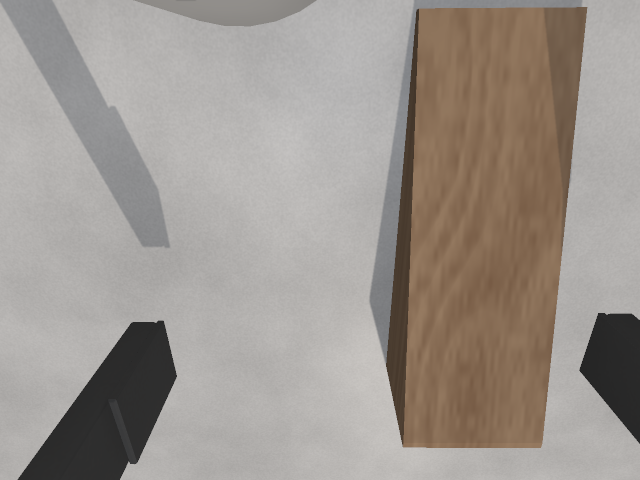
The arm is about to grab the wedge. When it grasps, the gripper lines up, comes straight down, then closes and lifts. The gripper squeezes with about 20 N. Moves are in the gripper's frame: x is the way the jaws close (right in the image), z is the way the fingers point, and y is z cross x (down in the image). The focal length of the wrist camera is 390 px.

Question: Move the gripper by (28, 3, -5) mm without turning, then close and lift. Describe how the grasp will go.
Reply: The fingers miss it, and close on air.
